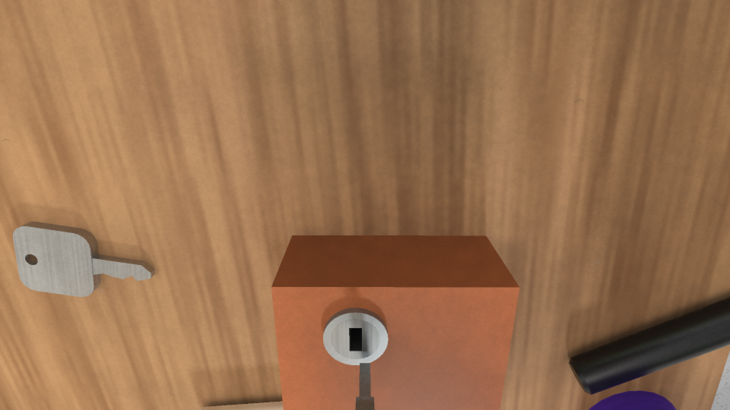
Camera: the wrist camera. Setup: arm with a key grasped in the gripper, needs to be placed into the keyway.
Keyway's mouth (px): (355, 339)
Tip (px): (365, 365)
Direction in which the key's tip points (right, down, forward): [0.00, -0.36, 0.93]
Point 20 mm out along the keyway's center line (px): (353, 402)
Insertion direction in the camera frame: [0.00, -0.36, 0.93]
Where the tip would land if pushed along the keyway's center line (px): (365, 359)
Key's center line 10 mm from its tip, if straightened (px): (364, 396)
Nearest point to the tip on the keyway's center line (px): (355, 345)
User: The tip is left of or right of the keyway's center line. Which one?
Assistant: Right
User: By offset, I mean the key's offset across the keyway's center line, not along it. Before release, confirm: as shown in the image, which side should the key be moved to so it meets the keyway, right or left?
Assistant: Left
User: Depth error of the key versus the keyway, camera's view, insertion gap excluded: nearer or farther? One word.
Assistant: farther
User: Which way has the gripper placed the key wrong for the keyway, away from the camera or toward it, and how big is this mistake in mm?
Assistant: Away from the camera, 6.6 mm.
